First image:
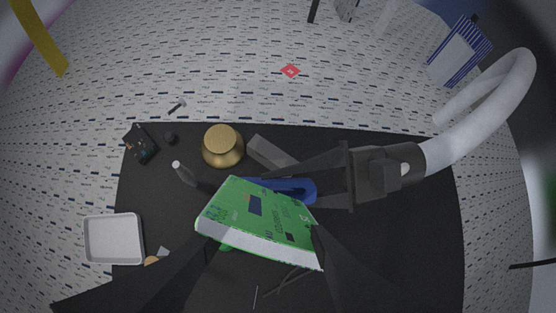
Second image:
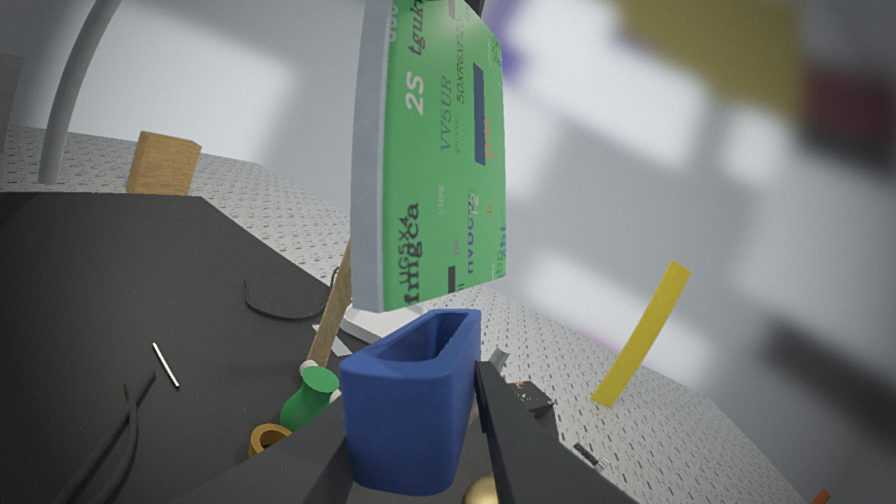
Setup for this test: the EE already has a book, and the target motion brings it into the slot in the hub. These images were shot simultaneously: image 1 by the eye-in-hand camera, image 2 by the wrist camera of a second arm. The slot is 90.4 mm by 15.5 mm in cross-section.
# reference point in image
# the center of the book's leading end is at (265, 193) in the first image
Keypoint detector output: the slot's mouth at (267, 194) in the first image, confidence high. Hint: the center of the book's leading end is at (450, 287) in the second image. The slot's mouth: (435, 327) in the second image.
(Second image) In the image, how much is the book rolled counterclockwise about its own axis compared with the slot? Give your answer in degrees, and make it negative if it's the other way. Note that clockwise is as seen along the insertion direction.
-22.1
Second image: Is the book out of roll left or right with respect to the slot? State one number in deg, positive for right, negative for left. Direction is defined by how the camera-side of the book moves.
-22.1
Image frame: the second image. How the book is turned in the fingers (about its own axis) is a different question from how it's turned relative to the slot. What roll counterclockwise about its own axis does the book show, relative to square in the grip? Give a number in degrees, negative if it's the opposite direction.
-22.0
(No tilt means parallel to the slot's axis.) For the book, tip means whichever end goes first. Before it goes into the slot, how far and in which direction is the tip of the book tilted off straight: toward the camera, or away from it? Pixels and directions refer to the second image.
6.1° away from the camera
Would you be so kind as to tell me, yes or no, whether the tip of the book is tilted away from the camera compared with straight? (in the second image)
Yes
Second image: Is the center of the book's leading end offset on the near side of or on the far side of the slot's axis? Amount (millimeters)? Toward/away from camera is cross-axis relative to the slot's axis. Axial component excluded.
far side, 1.2 mm
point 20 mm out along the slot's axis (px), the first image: (266, 199)
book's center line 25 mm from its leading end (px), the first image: (265, 200)
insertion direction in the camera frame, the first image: [0.00, -0.09, 1.00]
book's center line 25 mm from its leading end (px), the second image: (450, 218)
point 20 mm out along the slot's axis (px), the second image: (435, 272)
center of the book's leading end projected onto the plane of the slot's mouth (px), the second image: (450, 326)
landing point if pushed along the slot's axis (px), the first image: (266, 189)
